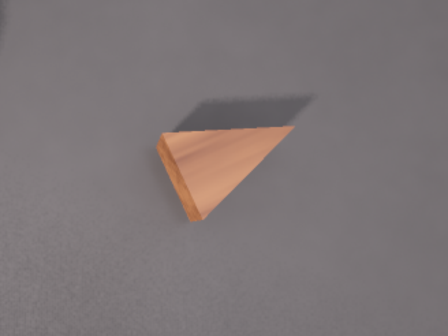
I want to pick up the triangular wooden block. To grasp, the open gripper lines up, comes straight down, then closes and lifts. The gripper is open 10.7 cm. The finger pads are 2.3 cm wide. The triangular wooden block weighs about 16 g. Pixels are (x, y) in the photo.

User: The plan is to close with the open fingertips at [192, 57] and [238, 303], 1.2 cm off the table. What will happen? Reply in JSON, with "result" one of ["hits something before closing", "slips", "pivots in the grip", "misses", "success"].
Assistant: {"result": "success"}
